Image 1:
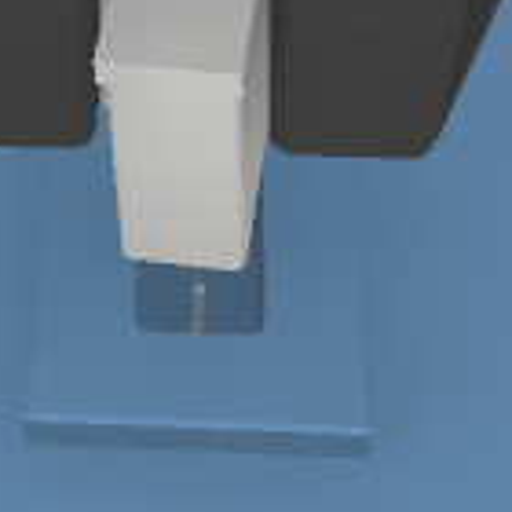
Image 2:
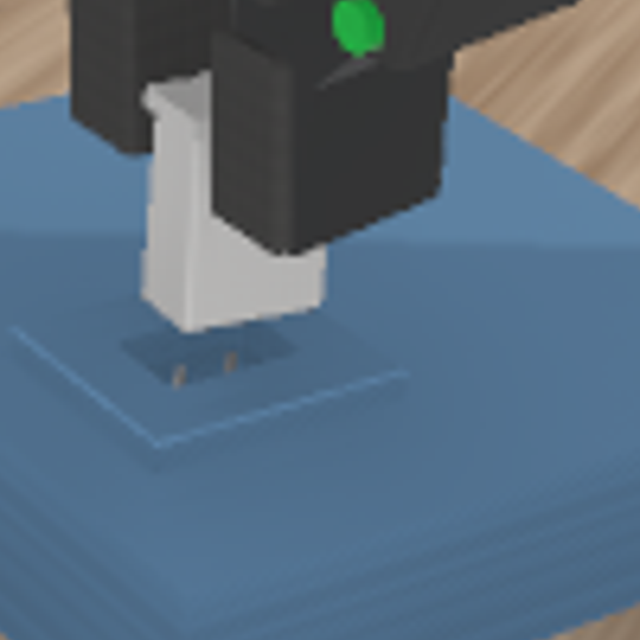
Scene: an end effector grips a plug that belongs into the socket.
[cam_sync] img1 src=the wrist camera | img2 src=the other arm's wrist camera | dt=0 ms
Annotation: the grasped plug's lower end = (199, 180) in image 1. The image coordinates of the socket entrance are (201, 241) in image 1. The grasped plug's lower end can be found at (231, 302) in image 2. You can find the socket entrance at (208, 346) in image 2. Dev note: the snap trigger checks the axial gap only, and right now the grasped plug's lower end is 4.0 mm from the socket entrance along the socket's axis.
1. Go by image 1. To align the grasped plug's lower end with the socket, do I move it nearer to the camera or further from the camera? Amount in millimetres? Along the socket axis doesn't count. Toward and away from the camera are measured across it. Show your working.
Image 1: leading end at (199, 180), socket at (201, 241)
Image 2: leading end at (231, 302), socket at (208, 346)
Let g be the gap along the axis, d the offset away from image 1's camera, and s the offset to the right in image 1
s ≈ -0.4 mm
In image 1 it looks 4.2 mm out along the axis: 0.6 g + 0.8 d = 4.2
In image 2 it looks 4.3 mm out along the axis: 0.88 g + 0.31 d - 0.37 s = 4.3
Solving: g = 3.9 mm, d = 2.3 mm
So: Nearer, 2.3 mm
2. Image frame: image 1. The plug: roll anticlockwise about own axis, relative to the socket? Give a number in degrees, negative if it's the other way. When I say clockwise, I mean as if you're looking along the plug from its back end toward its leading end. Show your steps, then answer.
Across its leading end, its midline runs from (140, 174) to (258, 186)
Matched to the socket, that would run from (139, 180) to (259, 180)
So it's rolled about 8° clockwise
So: -8
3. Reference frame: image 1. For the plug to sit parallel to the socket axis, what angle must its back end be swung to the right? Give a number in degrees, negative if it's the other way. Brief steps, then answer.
Leading end at (199, 180)
10 mm back along its center line: (194, 87)
If it were straight, that would be at (205, 86)
The difference has a component of 10.5 px to the left
At about 14.95 px/mm, that's 10.5 / 14.95 = 0.7 mm
Its back end leans asin(0.7 / 10) = 4° that way, so its leading end points to the right
So: 4
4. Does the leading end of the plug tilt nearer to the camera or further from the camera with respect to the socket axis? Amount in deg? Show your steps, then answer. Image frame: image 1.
Leading end at (199, 180)
10 mm back along its center line: (194, 87)
If it were straight, that would be at (205, 86)
The difference has a component of 1.1 px nearer to the camera
At about 11.22 px/mm, that's 1.1 / 11.22 = 0.1 mm
Its back end leans asin(0.1 / 10) = 1° that way, so its leading end points further from the camera
So: Further, 1°
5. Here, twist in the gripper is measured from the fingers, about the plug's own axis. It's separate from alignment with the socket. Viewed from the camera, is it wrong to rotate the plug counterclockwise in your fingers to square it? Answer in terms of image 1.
No
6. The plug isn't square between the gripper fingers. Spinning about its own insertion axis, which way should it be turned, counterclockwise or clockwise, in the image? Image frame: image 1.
counterclockwise
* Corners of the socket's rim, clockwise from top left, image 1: (142, 153), (262, 158), (265, 336), (133, 330)
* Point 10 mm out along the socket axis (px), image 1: (206, 151)
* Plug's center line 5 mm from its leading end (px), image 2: (235, 253)
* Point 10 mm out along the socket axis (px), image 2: (222, 250)
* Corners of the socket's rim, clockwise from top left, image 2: (112, 342), (243, 307), (303, 351), (171, 388)
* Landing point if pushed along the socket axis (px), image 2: (226, 339)
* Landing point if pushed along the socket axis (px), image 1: (197, 214)
